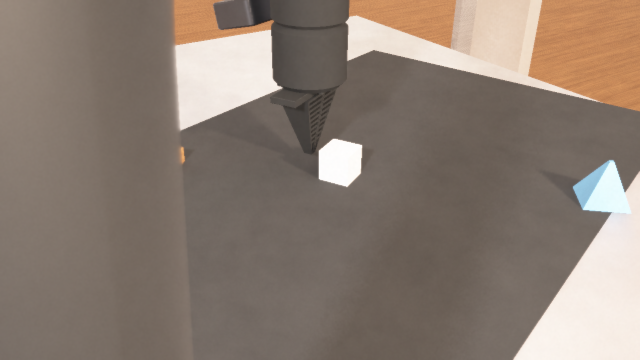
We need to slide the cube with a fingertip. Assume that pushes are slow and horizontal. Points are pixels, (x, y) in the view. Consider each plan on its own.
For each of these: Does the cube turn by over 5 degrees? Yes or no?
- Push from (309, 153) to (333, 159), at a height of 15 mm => No
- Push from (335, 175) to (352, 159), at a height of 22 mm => Yes
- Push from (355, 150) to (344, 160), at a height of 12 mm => No
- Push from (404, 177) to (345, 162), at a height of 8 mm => Yes
